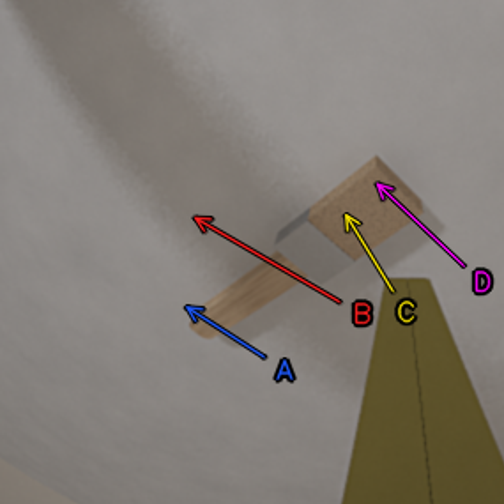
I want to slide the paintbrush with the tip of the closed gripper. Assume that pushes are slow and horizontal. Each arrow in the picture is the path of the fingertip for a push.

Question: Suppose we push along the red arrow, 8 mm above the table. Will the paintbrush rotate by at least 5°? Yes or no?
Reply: Yes
